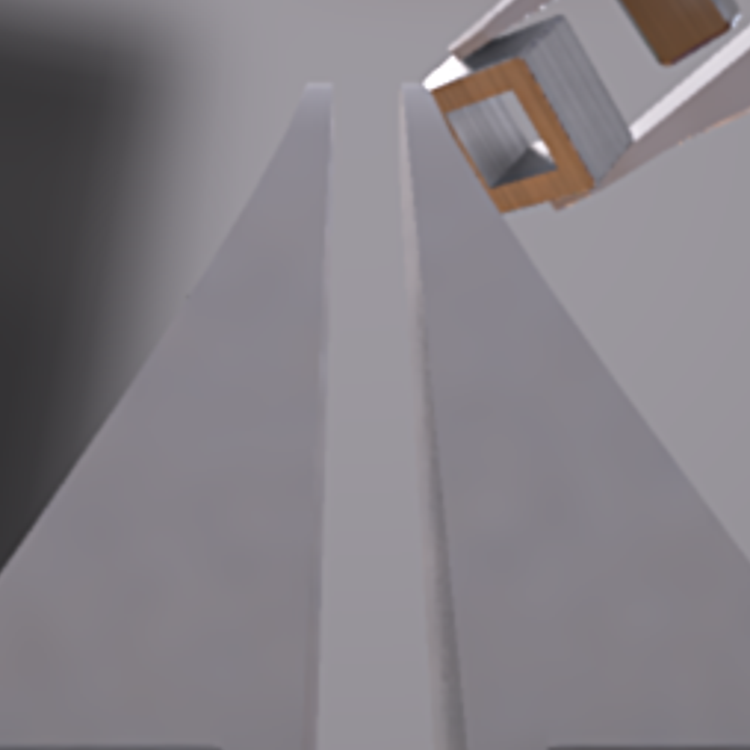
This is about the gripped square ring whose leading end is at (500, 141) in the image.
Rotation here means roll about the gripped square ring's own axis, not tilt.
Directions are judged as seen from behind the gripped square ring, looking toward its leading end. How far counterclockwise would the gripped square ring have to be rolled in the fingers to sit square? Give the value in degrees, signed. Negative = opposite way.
-10

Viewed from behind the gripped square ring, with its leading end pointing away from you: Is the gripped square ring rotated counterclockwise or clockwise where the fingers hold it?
Counterclockwise

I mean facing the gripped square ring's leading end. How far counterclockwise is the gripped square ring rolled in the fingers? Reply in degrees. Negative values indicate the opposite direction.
-10

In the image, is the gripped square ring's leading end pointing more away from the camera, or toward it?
Toward
